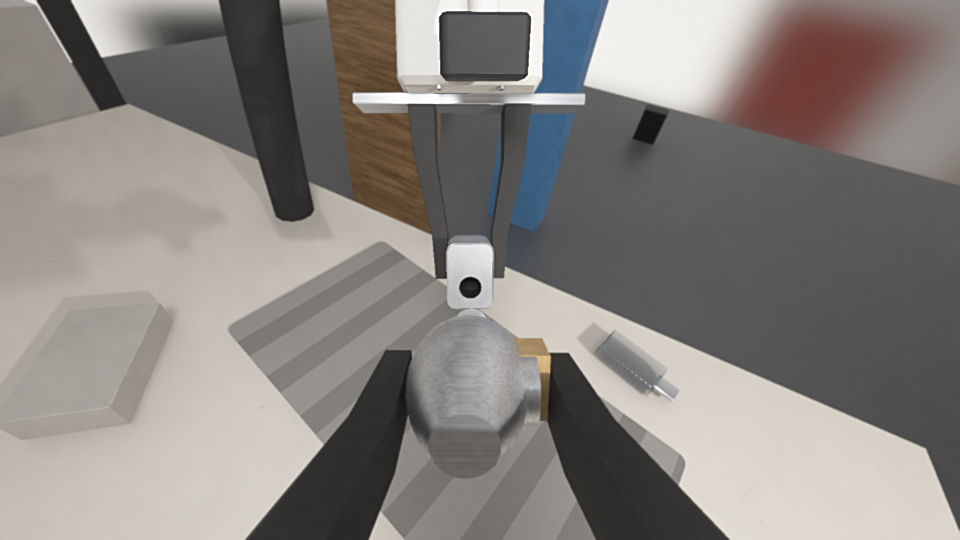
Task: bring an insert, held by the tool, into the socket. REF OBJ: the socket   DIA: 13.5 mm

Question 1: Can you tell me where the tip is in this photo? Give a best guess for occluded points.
(471, 323)

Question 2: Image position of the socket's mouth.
(470, 287)

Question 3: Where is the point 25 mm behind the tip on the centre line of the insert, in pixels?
(469, 348)

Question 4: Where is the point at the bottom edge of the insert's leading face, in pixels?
(471, 338)

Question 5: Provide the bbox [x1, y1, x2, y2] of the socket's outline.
[459, 276, 481, 298]

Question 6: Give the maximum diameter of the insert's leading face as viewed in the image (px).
31 px

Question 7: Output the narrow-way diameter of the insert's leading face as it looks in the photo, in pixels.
29 px

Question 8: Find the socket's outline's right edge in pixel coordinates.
(481, 287)

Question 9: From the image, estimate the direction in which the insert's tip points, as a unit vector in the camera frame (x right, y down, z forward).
[0.02, -0.19, 0.98]

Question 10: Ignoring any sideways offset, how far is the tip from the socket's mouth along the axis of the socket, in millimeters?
Can't tell exactly from nearly end-on: about 56 to 78 mm. A look from the side would settle it.

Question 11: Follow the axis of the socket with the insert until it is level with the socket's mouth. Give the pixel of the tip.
(468, 283)

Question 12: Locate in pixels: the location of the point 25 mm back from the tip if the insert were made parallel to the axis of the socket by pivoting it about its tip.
(472, 349)

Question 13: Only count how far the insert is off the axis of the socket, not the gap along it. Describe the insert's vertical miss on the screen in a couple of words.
Too far up

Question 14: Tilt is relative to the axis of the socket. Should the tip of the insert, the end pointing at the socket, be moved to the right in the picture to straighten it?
No

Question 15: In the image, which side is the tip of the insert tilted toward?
Right
